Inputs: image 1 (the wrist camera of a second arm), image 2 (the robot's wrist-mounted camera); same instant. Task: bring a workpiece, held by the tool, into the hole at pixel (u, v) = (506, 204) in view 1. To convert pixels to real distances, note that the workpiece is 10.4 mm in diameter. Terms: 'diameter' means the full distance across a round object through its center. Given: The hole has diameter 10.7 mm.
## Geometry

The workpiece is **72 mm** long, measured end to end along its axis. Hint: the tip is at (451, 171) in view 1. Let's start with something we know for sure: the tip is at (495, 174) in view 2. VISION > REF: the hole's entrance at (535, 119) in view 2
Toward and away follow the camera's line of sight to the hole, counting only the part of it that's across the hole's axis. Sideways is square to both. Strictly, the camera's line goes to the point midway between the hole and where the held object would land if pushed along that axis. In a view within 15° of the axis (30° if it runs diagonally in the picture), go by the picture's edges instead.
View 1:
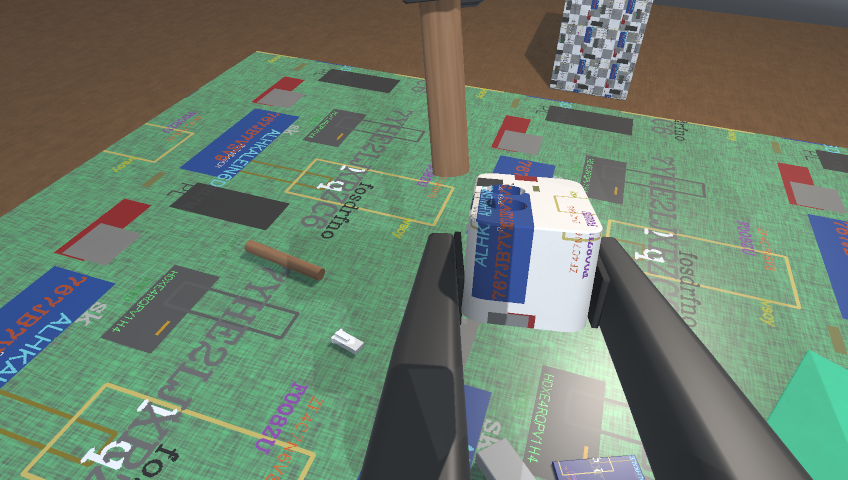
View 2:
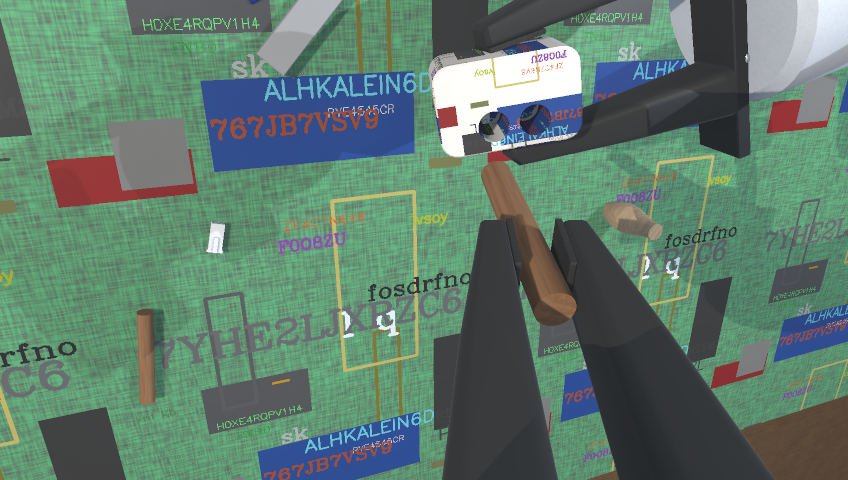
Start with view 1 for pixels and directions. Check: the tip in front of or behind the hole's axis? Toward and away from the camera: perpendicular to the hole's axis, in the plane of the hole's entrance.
behind

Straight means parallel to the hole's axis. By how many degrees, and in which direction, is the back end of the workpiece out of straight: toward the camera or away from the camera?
2°, toward the camera

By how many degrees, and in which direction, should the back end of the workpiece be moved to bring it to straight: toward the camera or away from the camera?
2°, away from the camera

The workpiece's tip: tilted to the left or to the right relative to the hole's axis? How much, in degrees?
right, 8°

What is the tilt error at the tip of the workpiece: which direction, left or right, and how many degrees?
Right, 8°
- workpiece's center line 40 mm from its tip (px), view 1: (440, 20)
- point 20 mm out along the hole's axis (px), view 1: (514, 125)
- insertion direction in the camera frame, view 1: [-0.05, 0.93, 0.35]
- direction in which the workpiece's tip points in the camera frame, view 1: [0.08, 0.93, 0.37]
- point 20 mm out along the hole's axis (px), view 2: (549, 136)
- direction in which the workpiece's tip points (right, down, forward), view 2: [-0.09, -0.55, 0.83]
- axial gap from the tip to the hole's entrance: 3.3 mm
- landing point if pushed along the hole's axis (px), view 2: (494, 171)
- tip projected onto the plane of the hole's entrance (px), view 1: (450, 183)
